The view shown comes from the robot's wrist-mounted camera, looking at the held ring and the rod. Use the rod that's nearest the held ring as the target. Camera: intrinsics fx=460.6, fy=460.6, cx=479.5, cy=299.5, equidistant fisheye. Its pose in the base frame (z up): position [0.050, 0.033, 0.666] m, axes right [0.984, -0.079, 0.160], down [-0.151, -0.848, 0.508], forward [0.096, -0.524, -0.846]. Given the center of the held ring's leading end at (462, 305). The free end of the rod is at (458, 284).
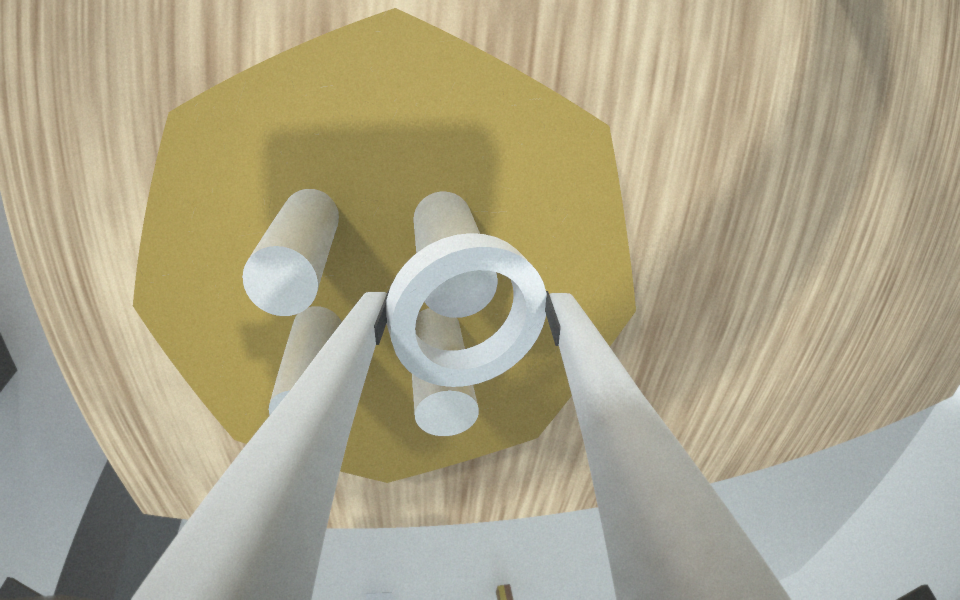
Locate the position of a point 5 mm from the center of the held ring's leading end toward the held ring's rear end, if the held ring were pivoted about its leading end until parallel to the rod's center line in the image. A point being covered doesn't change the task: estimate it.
(465, 315)
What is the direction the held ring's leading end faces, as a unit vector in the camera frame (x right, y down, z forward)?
[-0.32, -0.49, 0.81]
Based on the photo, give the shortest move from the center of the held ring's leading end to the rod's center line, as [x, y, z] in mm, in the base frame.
[0.1, 2.8, 0.0]
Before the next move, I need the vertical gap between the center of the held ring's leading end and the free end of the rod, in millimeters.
6.2
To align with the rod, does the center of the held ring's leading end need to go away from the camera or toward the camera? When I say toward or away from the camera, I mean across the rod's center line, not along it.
Toward
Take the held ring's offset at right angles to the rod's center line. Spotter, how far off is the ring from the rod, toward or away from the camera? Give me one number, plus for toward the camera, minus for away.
-2.8 mm
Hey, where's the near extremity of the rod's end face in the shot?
(450, 250)
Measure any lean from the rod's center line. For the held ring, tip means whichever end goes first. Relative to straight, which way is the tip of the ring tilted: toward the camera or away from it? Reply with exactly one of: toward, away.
toward
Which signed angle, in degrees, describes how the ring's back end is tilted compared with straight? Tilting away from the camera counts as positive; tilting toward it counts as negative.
+1.9°
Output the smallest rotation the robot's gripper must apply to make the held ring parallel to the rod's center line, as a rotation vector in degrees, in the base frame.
[-1, -9, 0]
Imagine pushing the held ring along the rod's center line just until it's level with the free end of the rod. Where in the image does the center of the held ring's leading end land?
(459, 293)
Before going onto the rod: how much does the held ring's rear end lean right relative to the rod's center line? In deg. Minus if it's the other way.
9.3
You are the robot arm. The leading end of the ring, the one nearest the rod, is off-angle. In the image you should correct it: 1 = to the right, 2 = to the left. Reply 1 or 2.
1
